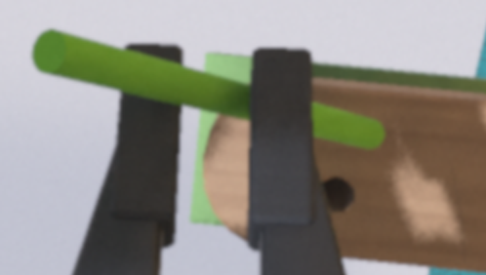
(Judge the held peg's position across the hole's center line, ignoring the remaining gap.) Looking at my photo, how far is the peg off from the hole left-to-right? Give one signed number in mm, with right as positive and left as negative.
+4.6 mm

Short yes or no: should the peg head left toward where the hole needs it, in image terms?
Yes

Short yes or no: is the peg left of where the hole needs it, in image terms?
No

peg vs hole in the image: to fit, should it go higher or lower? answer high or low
low

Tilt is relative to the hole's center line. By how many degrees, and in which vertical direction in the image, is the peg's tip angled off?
10° down

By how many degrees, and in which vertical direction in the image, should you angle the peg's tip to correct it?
10° up

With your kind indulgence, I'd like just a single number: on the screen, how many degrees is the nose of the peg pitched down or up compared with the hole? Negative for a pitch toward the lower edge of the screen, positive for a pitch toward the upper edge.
-10°

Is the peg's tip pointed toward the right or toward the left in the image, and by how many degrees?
Toward the right, 31°

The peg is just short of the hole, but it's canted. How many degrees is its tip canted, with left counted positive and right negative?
-31°

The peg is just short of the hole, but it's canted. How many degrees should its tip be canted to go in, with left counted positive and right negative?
+31°
